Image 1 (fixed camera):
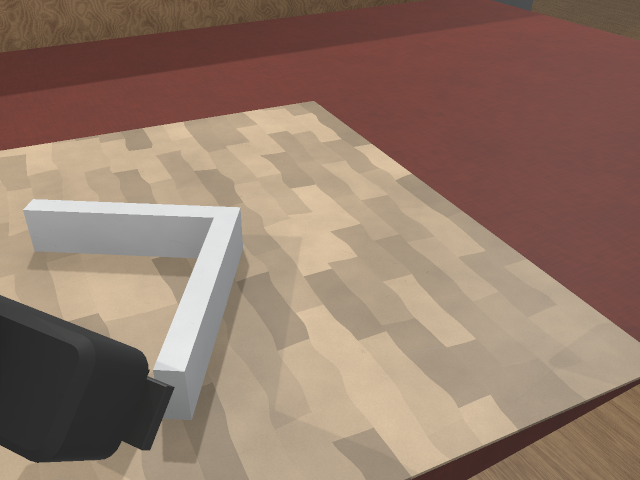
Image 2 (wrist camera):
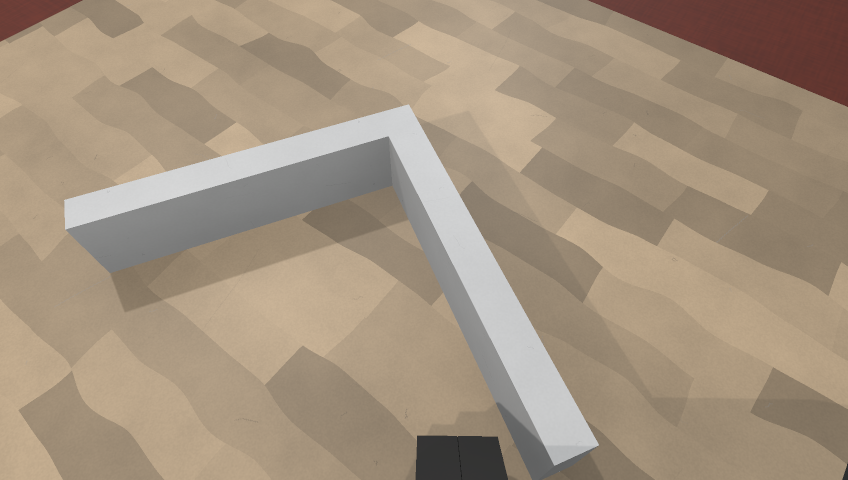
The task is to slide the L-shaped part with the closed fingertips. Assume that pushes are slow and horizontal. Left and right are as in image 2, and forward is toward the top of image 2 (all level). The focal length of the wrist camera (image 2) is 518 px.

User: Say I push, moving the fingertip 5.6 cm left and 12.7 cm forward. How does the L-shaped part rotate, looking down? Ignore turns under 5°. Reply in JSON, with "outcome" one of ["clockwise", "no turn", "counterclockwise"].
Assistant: {"outcome": "no turn"}

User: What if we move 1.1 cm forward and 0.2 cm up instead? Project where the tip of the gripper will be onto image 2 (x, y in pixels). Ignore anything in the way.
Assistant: [455, 420]

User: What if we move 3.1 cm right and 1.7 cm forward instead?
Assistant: [547, 402]

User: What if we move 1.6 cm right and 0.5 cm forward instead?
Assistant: [504, 441]
